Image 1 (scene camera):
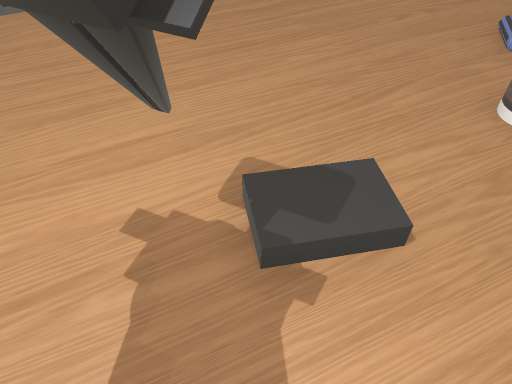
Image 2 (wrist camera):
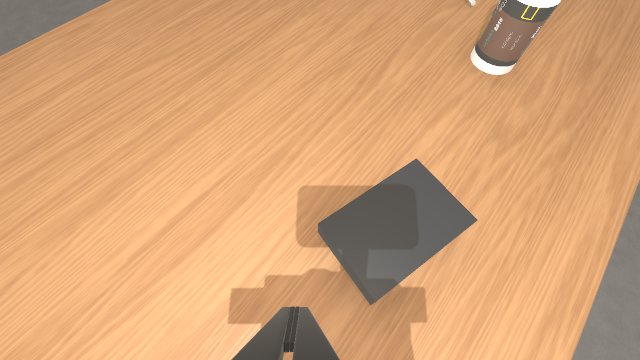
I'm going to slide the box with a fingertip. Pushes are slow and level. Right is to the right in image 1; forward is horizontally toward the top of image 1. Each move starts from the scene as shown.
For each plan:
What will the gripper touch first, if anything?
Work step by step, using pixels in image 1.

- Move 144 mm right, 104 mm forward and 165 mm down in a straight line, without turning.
Path of the gripper's tip: (162, 108) to (334, 183)
Height above the table: 158 mm to -7 mm
After 189 mm, a finger hits the box at (311, 174).
Answer: The box

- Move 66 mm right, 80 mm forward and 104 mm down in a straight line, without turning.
Path of the gripper's tip: (162, 108) to (263, 153)
Height above the table: 158 mm to 55 mm
Nothing is in the way.
Answer: Nothing
